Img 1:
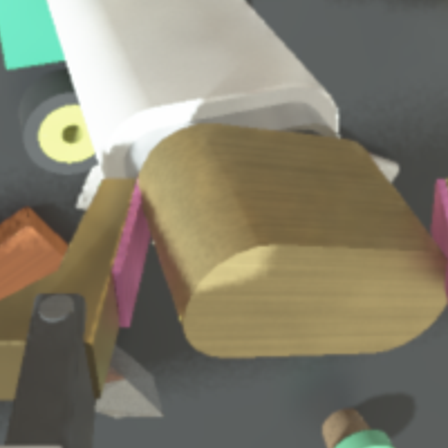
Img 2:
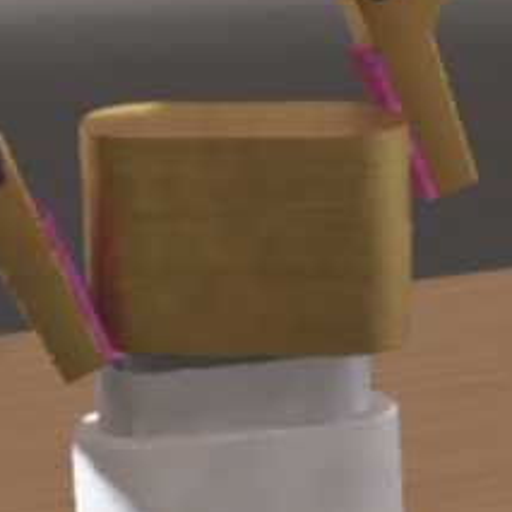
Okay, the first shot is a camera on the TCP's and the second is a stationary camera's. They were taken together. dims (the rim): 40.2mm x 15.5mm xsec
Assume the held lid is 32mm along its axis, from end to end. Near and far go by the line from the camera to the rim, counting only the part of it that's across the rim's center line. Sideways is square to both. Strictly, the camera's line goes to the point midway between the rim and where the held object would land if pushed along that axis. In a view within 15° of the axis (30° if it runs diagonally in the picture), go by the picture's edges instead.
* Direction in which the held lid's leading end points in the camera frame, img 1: [-0.36, -0.51, 0.78]
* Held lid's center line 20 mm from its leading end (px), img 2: (245, 199)
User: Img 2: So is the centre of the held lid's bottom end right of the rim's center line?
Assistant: Yes
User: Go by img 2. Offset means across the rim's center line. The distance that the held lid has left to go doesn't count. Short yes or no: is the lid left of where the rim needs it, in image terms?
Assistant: No
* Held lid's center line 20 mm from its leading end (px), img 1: (301, 252)
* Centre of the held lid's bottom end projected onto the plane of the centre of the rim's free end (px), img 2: (251, 352)
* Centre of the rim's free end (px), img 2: (231, 353)
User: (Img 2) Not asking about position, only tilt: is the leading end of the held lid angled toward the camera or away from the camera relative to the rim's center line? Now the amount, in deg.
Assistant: 5° away
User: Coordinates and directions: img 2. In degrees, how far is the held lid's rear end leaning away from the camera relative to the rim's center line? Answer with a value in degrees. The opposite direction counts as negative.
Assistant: -5
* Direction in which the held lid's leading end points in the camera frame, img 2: [0.04, 0.97, 0.25]
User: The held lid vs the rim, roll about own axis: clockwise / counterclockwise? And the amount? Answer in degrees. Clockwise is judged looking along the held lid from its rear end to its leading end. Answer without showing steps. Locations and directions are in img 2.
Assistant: 21° clockwise
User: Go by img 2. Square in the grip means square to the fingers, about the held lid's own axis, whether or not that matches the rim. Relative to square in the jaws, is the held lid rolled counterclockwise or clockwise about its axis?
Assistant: Clockwise
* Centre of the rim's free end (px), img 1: (241, 173)
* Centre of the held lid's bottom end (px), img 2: (249, 333)
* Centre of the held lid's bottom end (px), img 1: (261, 179)
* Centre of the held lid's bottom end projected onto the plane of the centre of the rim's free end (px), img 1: (256, 171)
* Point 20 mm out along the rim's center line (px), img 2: (224, 217)
